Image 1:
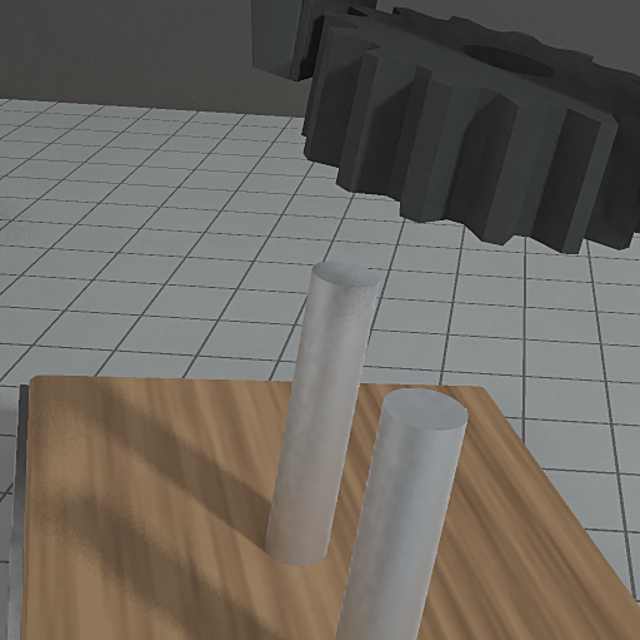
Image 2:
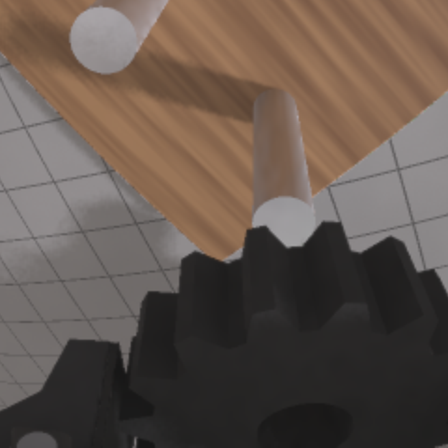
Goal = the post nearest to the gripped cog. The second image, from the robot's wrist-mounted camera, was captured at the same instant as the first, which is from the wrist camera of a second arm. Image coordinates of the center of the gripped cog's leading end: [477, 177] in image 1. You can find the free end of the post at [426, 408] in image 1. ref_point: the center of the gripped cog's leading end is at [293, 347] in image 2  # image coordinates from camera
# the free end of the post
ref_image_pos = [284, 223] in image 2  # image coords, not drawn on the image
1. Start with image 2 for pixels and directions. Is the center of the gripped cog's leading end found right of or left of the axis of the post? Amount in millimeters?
Right, 0.1 mm

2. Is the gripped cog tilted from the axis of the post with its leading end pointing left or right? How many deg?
Left, 3°

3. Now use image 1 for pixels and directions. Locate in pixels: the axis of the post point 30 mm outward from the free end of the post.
[468, 214]

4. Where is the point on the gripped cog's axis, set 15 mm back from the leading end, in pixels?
[505, 70]

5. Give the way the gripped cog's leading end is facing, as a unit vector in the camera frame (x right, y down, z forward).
[-0.26, 0.90, 0.35]

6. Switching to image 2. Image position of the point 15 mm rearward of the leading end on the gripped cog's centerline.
[304, 424]

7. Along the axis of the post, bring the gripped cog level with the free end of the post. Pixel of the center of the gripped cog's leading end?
[284, 223]

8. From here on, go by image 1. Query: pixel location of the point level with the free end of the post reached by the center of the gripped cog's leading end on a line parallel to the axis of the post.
[426, 408]

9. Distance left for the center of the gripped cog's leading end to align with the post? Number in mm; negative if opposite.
0.1
